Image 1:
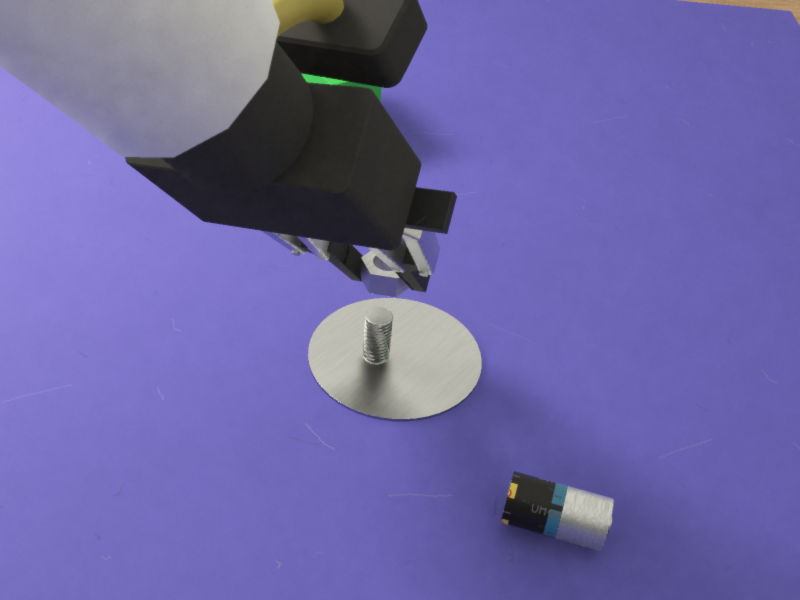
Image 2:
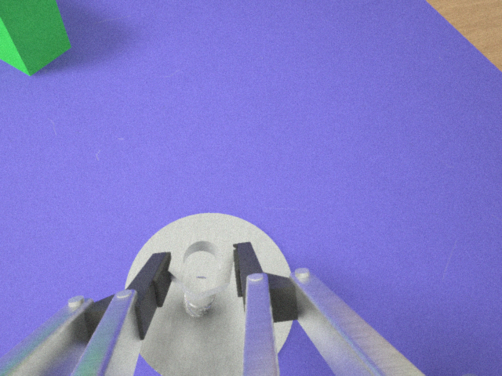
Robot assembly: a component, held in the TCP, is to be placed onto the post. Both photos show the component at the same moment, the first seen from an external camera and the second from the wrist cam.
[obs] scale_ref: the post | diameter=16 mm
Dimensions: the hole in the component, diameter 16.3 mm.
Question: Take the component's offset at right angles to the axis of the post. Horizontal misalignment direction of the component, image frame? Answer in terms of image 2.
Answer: left
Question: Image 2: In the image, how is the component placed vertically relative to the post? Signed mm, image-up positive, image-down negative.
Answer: +6.3 mm
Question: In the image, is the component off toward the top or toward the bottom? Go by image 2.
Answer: Top
